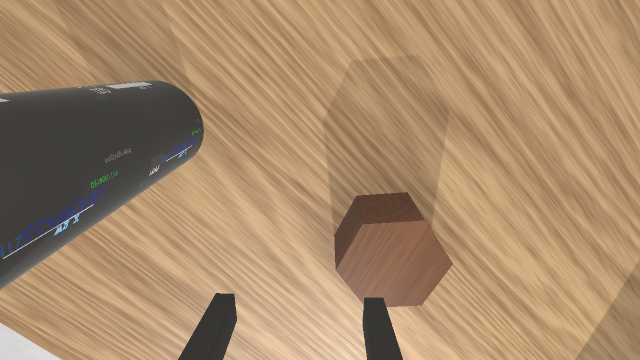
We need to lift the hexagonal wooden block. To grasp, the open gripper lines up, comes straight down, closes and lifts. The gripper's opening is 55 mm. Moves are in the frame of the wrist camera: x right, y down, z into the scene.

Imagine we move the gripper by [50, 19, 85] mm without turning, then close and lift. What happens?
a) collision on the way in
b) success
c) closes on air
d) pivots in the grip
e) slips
e

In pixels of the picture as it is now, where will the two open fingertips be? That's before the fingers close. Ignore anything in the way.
[339, 284] and [417, 286]

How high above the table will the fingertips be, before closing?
10 mm

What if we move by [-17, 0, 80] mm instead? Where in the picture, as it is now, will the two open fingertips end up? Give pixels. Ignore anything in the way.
[243, 259] and [322, 261]

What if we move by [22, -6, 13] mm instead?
[289, 284] and [405, 287]

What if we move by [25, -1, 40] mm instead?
[300, 276] and [398, 278]

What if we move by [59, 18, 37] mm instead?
[361, 311] and [461, 314]

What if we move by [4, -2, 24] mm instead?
[256, 283] and [364, 286]

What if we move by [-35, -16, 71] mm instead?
[212, 238] and [295, 240]
